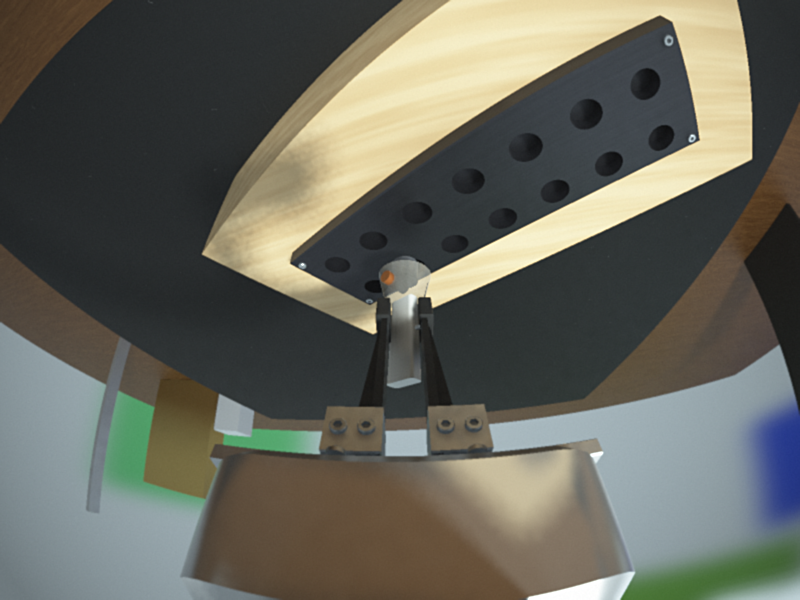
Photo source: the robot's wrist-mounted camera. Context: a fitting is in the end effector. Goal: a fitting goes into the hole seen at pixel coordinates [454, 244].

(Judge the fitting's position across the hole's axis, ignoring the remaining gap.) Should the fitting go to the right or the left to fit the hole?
It should go to the right.

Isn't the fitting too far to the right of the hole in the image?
No
